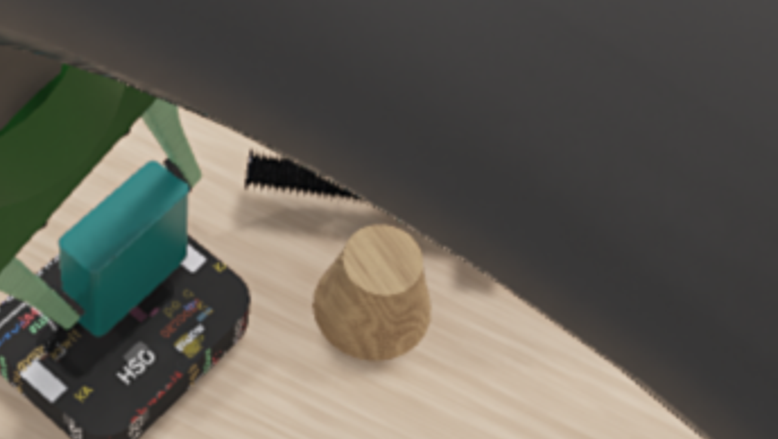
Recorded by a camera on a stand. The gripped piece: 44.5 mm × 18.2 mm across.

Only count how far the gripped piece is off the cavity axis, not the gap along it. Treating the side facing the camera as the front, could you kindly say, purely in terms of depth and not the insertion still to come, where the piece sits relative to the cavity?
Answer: Behind it

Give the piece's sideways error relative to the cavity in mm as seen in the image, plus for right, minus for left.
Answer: +7.2 mm

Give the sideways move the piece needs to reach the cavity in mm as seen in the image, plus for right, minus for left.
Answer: -7.2 mm
